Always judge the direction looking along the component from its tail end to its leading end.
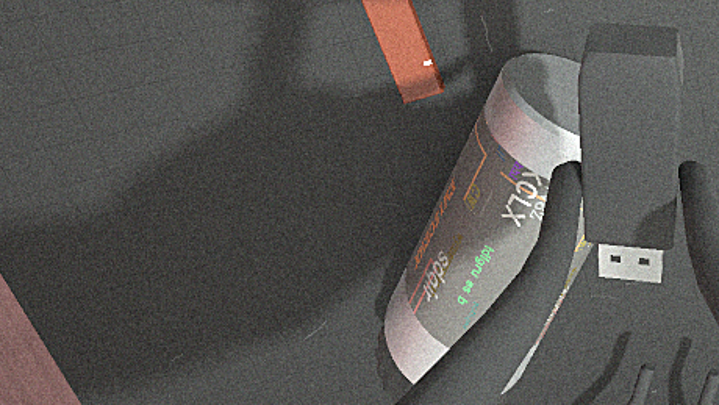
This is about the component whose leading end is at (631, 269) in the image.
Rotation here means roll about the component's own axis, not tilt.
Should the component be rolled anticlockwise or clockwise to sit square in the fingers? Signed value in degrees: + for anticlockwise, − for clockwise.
+6
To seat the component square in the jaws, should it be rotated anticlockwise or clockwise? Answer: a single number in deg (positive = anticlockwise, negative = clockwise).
+6
